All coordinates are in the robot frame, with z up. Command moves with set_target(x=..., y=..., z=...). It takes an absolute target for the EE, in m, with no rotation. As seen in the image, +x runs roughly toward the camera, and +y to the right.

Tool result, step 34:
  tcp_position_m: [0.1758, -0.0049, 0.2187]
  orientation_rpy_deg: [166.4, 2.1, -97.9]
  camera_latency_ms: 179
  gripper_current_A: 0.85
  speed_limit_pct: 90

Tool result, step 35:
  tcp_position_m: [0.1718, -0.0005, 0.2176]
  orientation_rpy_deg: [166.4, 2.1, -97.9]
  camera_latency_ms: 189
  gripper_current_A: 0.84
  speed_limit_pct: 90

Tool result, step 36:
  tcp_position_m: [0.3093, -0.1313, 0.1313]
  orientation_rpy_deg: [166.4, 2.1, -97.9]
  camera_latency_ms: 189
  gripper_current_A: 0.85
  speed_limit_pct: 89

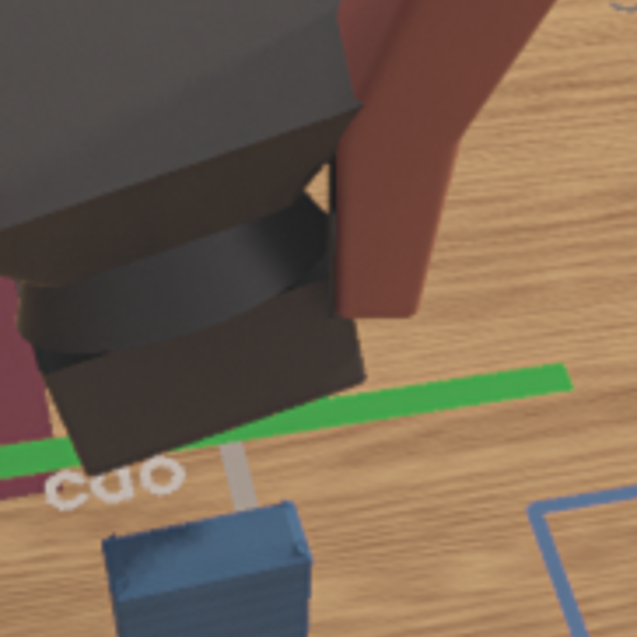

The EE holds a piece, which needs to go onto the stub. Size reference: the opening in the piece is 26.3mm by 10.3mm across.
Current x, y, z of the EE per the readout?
[0.3093, -0.1313, 0.1313]

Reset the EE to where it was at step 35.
set_target(x=0.1718, y=-0.0005, z=0.2176)

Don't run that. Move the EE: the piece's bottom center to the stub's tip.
set_target(x=0.3190, y=-0.1334, z=0.1129)

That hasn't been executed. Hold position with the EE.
set_target(x=0.3093, y=-0.1313, z=0.1313)
